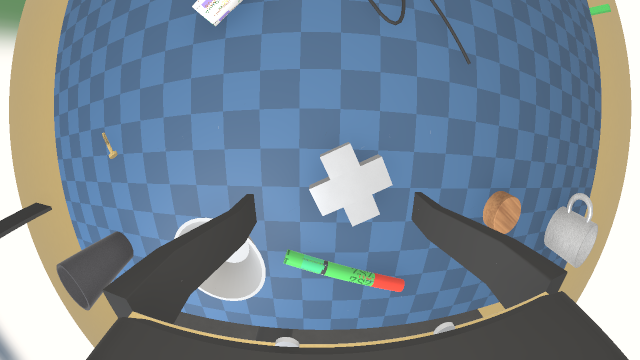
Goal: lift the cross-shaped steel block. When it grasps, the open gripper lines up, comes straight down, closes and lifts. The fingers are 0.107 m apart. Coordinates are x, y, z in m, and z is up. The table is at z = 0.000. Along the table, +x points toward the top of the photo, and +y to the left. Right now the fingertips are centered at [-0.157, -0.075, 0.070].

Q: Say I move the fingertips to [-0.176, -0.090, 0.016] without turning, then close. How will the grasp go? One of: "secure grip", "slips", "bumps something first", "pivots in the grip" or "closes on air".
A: closes on air

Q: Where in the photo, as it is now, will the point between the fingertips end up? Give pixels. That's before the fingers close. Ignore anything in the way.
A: [348, 204]

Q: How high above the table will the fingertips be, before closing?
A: 0.016 m
